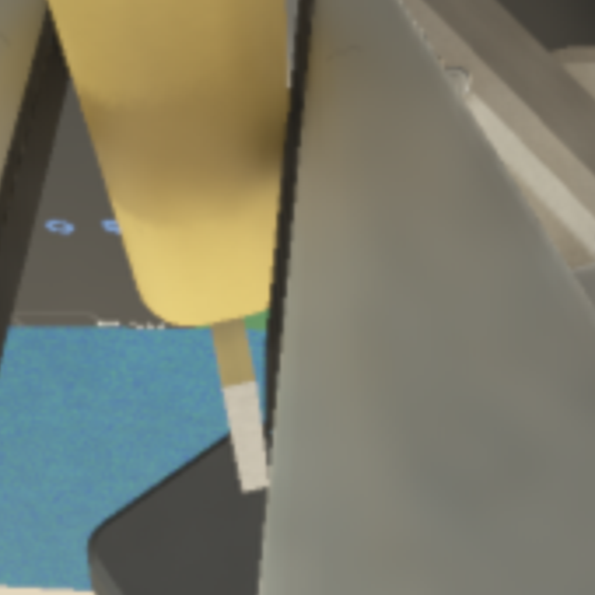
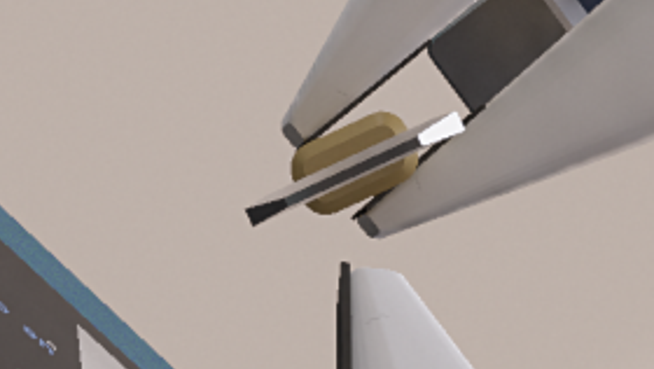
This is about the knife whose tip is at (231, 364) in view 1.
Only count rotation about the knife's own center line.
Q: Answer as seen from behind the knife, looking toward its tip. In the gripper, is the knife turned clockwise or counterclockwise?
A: counterclockwise
